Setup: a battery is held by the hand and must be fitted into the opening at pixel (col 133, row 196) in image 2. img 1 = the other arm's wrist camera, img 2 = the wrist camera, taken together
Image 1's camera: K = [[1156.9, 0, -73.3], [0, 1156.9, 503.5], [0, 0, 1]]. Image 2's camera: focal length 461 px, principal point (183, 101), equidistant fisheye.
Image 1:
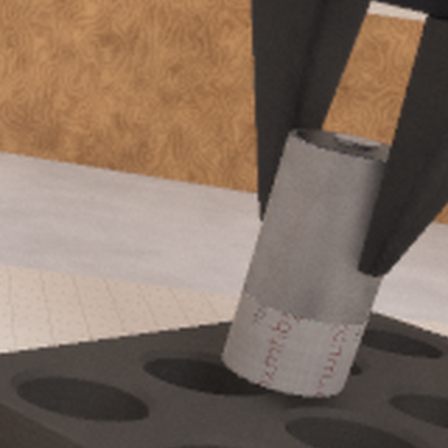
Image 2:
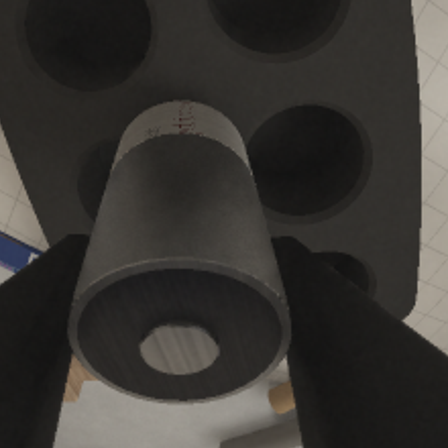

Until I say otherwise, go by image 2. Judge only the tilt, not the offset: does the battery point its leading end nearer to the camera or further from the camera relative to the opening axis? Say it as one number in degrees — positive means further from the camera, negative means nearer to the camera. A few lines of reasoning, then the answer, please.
Leading end at (181, 161)
50 mm back along its center line: (180, 295)
If it were straight, that would be at (157, 294)
The difference has a component of 4.2 px nearer to the camera
At about 4.38 px/mm, that's 4.2 / 4.38 = 1.0 mm
Its tail end leans asin(1.0 / 50) = 1° that way, so its leading end points further from the camera
Final answer: 1
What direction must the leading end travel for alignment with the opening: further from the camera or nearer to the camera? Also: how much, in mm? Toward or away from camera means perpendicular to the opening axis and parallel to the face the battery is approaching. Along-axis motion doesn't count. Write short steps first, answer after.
Image 2: leading end at (181, 161), opening at (133, 196)
Image 1: leading end at (281, 371), opening at (205, 371)
Let g be the gap along the axis, d the offset away from image 2's camera, and s the offset to the right in image 2
s ≈ 9.9 mm
In image 2 it looks -12.7 mm out along the axis: 0.54 g + 0.84 d - 0.06 s = -12.7
In image 1 it looks 4.1 mm out along the axis: 0.96 g - 0.13 d - 0.25 s = 4.1
Solving: g = 4.5 mm, d = -17.3 mm
Final answer: Further, 17.3 mm
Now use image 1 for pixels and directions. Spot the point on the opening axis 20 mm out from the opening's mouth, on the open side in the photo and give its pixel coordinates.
(221, 301)
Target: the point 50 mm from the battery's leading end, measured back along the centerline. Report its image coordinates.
(342, 189)
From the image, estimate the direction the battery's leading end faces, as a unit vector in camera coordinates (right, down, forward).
[-0.15, 0.86, 0.49]
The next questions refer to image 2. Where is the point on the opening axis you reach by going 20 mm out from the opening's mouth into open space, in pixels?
(119, 238)
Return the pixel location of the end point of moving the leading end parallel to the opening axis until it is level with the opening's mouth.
(182, 153)
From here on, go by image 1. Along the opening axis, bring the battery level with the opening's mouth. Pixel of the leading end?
(277, 387)
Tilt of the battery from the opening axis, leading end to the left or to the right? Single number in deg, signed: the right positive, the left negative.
-3
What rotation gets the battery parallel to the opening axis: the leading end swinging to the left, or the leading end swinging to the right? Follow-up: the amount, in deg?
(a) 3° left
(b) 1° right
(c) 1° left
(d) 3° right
d
